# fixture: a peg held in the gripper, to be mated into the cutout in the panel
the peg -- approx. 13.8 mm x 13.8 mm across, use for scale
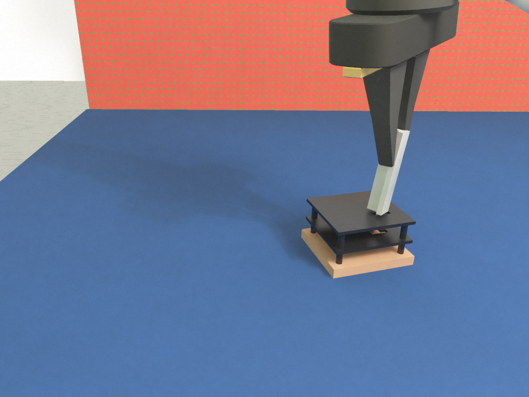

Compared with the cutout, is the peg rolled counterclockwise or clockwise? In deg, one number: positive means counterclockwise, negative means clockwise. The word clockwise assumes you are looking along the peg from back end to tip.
35.7

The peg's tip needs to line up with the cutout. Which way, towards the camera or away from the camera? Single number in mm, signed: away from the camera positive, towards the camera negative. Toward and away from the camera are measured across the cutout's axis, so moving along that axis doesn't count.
3.4

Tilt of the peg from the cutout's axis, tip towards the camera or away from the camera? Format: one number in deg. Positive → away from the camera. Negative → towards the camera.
-5.1

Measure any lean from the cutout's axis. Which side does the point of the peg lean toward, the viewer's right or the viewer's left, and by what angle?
The viewer's left, 7.0°

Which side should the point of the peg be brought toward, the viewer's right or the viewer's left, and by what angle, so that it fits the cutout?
The viewer's right, 7.0°
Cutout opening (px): (378, 210)
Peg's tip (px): (376, 210)
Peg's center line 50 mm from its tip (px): (392, 149)
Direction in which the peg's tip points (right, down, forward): [-0.15, 0.92, 0.37]
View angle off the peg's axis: 70.0°
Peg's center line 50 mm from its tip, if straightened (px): (384, 149)
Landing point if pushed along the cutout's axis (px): (376, 212)
